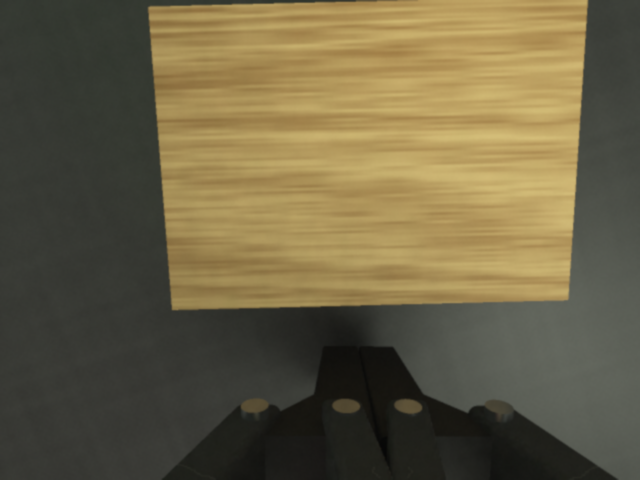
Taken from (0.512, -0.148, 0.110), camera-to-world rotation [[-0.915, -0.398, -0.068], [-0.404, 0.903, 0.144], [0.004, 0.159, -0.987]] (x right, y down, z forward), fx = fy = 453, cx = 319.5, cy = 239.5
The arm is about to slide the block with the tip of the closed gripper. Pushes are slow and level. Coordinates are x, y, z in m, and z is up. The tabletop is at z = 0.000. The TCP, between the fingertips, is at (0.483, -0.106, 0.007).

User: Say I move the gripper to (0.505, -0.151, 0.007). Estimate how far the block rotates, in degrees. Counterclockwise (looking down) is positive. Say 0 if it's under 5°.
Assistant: 0
